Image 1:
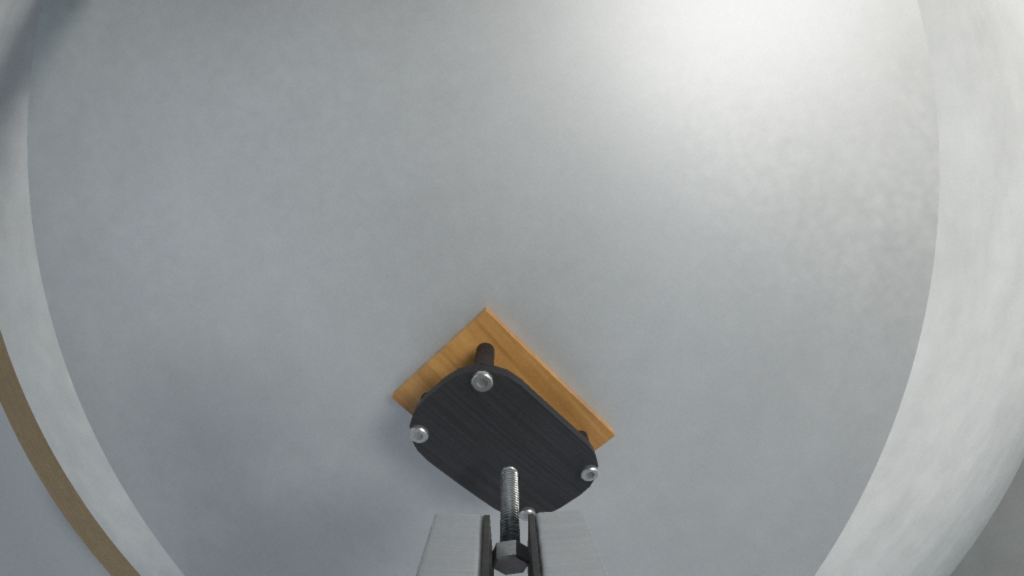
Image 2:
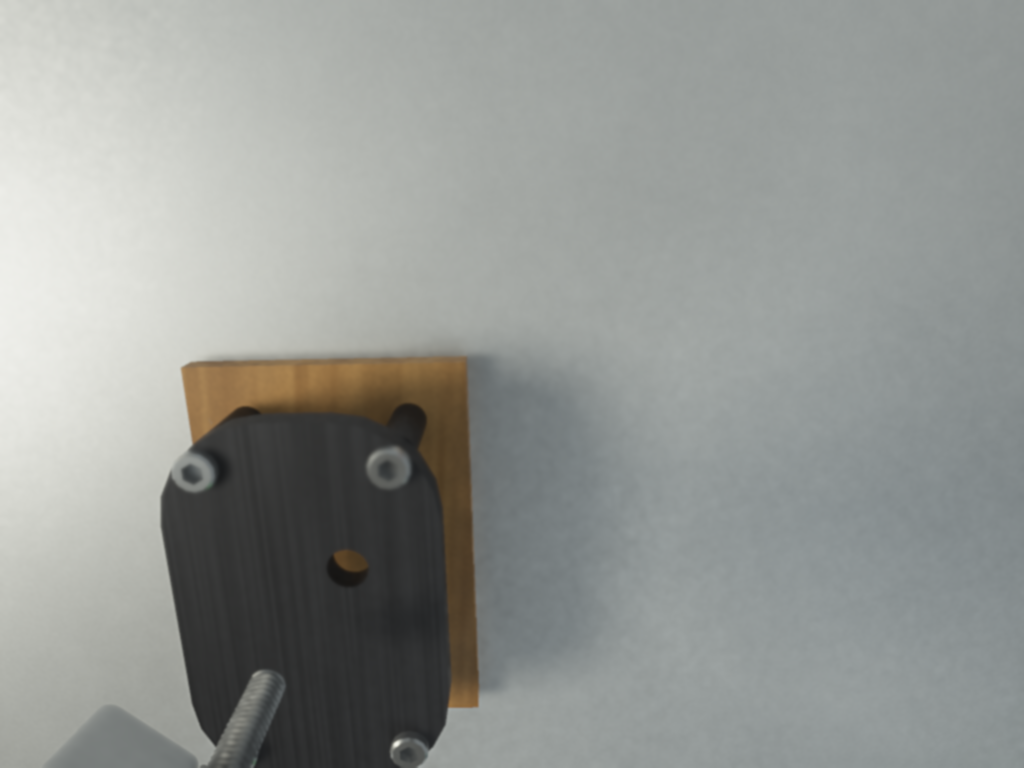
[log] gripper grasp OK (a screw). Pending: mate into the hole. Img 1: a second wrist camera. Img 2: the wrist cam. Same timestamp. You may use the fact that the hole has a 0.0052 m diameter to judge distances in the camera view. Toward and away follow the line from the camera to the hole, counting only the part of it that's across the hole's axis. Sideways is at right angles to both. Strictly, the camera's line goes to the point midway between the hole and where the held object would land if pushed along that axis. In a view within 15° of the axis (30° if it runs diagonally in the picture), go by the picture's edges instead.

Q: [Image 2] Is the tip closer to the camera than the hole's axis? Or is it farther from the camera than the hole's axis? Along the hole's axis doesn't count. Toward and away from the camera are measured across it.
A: farther
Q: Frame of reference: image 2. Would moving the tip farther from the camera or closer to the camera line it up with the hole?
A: closer
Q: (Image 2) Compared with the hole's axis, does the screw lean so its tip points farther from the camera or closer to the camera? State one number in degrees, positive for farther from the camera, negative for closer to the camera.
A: 0
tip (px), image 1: x=509, y=472
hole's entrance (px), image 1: x=510, y=478
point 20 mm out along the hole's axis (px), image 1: x=511, y=534
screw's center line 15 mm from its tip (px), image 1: x=509, y=519
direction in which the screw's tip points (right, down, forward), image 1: [-0.01, -0.27, 0.96]
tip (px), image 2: x=268, y=683
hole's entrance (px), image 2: x=347, y=569
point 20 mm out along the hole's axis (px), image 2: x=301, y=680
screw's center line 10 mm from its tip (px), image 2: x=235, y=753
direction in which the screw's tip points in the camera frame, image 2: [-0.01, -0.29, 0.96]
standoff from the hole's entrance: 9.9 mm
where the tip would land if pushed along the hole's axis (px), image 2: x=294, y=629
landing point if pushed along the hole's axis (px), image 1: x=508, y=446
